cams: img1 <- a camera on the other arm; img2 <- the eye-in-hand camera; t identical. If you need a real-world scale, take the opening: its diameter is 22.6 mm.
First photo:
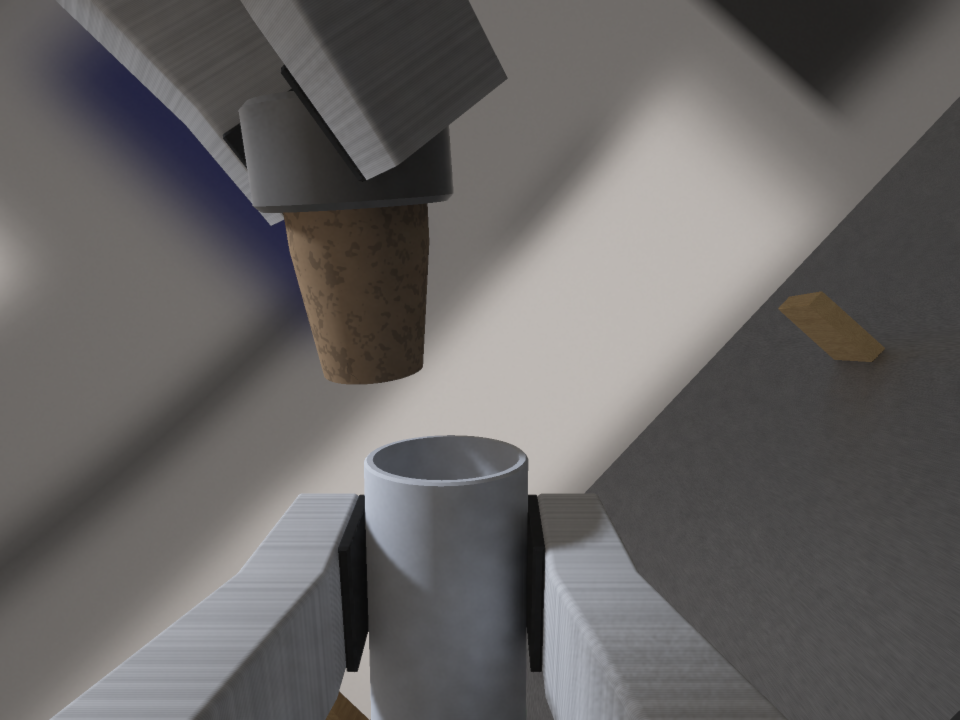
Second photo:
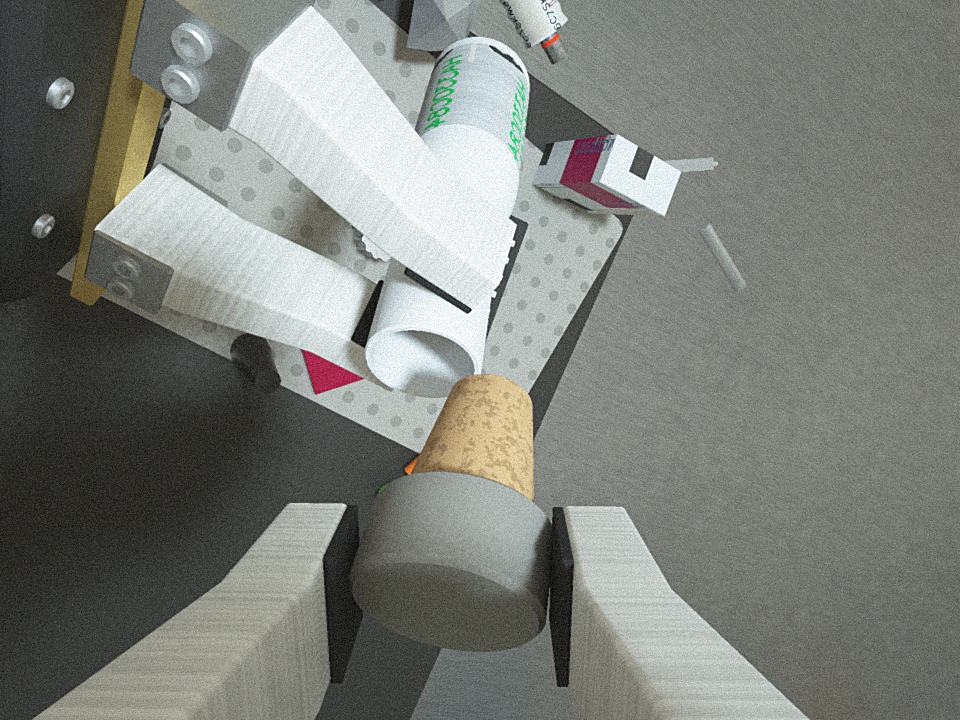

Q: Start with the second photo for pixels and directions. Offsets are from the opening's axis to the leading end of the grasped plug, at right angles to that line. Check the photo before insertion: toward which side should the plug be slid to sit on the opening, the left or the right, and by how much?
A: The left, 15.1 mm
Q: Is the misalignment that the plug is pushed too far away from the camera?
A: No
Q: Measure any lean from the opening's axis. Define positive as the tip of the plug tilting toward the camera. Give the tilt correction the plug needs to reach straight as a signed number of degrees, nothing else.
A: 6
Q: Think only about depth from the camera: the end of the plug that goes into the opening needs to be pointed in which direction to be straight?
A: Toward the camera
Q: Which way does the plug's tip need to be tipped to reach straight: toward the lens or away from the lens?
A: Toward the lens, by 6°.
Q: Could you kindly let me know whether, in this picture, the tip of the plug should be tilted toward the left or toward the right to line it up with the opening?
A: The tip should be tilted toward the left.
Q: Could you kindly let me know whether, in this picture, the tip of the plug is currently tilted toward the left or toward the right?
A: The tip is tilted toward the right.
